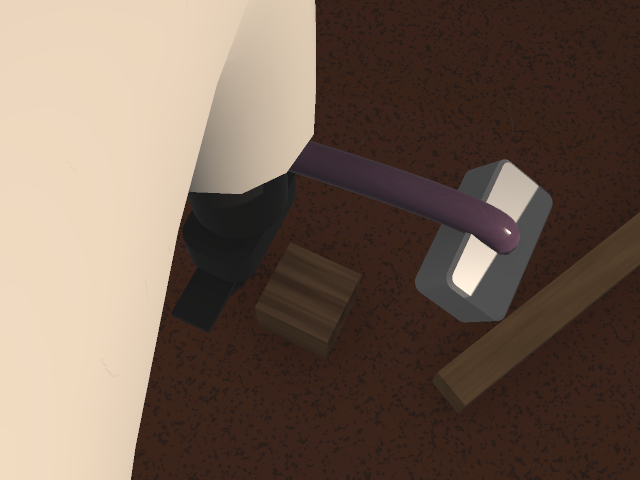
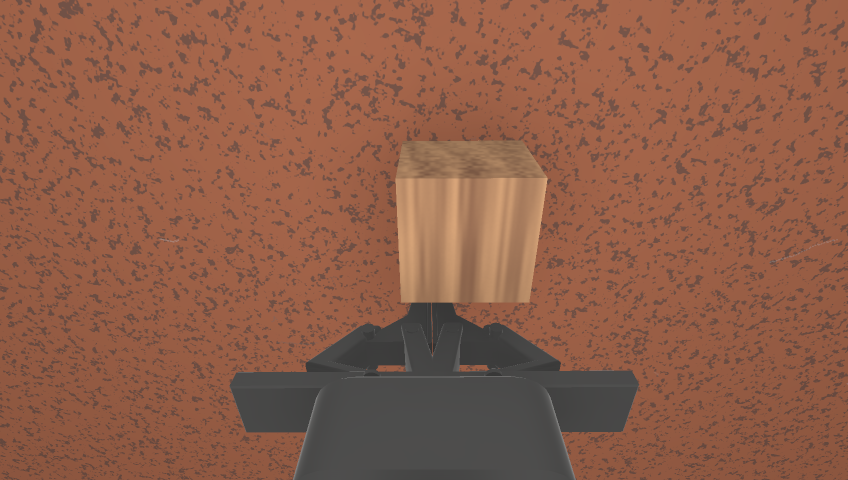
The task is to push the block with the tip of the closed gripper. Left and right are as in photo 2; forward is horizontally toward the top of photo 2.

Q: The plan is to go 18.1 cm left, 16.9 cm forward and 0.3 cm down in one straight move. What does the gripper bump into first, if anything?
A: The block
